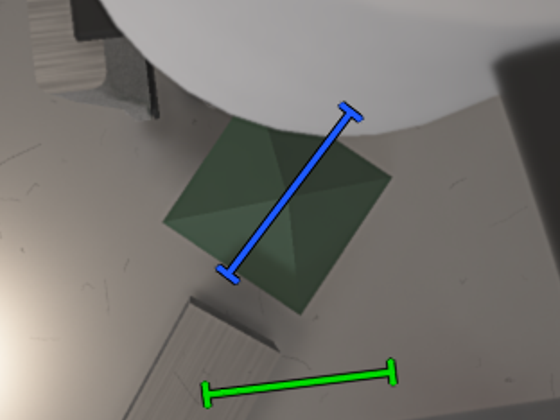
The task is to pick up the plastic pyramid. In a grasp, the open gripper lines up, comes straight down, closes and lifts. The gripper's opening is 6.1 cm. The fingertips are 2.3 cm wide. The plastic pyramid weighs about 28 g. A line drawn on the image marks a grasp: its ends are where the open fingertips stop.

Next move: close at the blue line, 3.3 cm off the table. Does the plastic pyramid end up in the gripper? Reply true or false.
false
